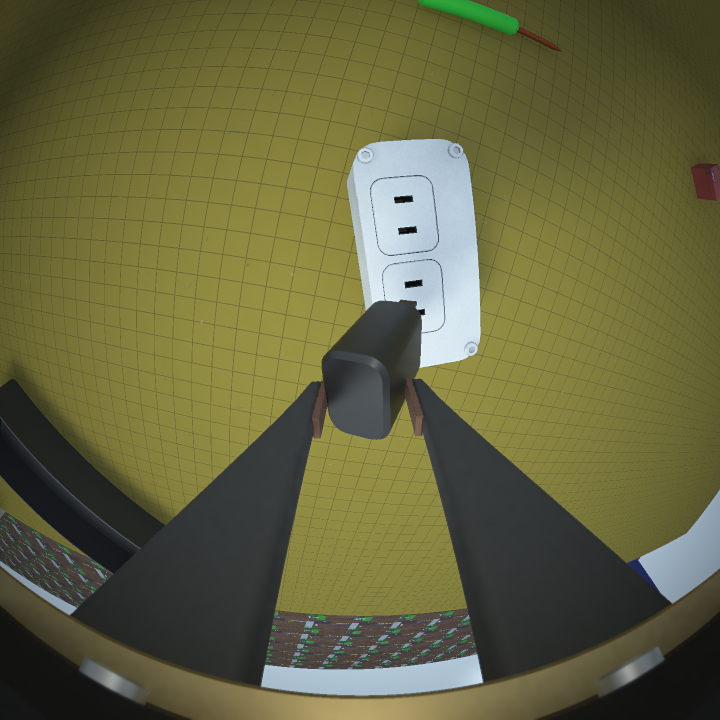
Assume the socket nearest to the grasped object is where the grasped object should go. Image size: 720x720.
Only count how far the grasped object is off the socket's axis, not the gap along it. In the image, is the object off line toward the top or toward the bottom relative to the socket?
Toward the bottom
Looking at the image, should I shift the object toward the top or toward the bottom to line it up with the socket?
Shift it toward the top of the image.
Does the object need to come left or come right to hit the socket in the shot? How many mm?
Right, 6 mm
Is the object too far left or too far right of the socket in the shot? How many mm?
Left, 6 mm
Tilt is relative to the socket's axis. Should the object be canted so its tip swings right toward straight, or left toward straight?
Left
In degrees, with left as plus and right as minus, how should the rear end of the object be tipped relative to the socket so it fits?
-28°
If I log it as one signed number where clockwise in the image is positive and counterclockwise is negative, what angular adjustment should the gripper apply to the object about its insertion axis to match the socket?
-6°
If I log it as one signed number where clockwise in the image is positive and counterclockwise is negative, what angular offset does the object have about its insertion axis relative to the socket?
6°
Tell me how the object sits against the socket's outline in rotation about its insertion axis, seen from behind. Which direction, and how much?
Clockwise, 6 degrees
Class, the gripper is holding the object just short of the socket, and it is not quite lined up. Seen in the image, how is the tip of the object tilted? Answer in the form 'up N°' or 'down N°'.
up 10°
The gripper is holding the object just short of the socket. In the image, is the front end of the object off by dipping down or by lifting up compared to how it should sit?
up
